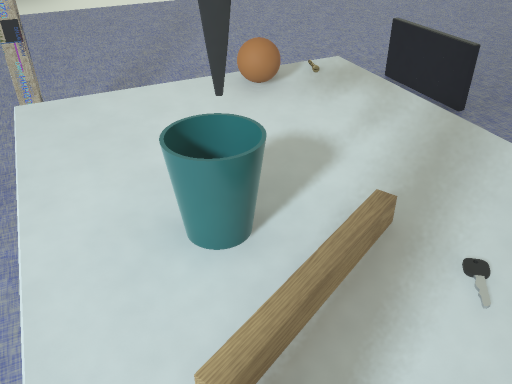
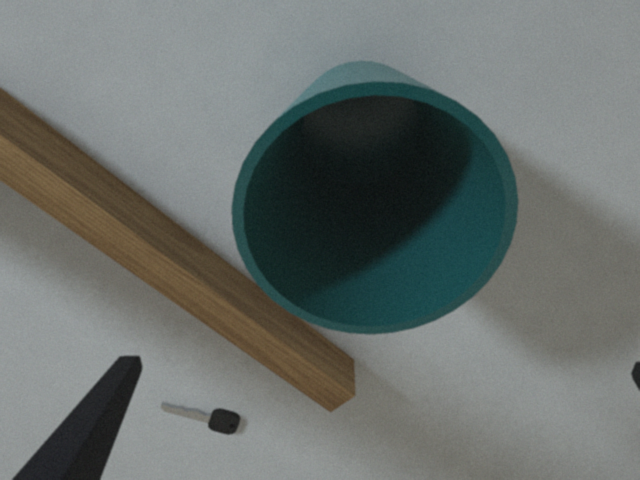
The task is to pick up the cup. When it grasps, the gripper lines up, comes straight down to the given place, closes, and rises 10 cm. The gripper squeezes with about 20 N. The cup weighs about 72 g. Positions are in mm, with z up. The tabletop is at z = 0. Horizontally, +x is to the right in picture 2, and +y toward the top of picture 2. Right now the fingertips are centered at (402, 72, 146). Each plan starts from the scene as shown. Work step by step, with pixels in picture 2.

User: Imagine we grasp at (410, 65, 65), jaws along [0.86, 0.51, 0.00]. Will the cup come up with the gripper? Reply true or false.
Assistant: Open fingertips: (267, 273) and (527, 145)
Their height above the table: 65 mm
Way in: clear.
The fingers overlap it by 28 mm from their tips.
Width at the pads: 81 mm
Once gripped, the pads press on it about 10° from head-on.
Weight: about 72 g
Center of mass: (364, 163), 14 mm horizontally from the middle of where it's gripped
The pads can hold that.
Answer: true

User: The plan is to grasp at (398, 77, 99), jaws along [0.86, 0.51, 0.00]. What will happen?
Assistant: Open fingertips: (215, 303) and (534, 146)
Their height above the table: 99 mm
Way in: clear.
Between the pads: nothing. They close 6 mm short of it.
Answer: The fingers miss it, and close on air.

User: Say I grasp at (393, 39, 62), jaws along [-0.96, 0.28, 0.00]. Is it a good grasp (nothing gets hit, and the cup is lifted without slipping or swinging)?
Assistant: Open fingertips: (209, 237) and (461, 302)
Their height above the table: 62 mm
Way in: clear.
The fingers overlap it by 31 mm from their tips.
They meet a corner or a slope.
That's too steep for friction to hold.
Answer: No
